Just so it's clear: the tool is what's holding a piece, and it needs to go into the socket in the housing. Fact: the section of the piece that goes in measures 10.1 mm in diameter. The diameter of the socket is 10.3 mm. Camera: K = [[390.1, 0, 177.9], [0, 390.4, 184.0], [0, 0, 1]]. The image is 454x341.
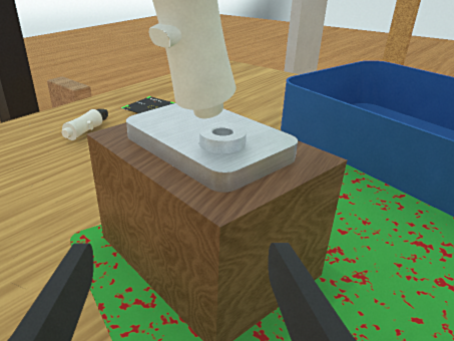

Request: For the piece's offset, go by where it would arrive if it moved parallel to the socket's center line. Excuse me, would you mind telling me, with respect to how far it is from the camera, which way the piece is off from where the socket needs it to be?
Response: Too near the camera
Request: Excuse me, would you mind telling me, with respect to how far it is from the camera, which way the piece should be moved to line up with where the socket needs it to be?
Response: Farther from the camera
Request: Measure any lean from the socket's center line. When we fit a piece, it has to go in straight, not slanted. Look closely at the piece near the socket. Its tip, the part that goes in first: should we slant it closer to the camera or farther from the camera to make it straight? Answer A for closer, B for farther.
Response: A
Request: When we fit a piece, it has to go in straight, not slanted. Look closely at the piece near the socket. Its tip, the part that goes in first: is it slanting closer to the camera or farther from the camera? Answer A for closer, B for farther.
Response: B
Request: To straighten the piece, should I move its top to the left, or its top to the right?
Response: Top to the right
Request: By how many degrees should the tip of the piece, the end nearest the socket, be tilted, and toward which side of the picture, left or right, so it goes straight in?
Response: 11° to the left
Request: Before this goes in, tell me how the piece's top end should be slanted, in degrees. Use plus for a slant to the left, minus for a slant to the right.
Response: -11°
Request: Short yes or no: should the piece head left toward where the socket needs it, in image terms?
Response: No
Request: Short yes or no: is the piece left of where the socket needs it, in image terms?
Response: Yes
